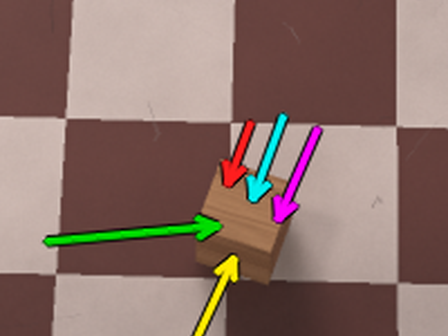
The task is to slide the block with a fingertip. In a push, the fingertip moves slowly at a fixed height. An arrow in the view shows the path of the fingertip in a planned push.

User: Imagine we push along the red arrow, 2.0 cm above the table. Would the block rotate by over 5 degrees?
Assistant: Yes.
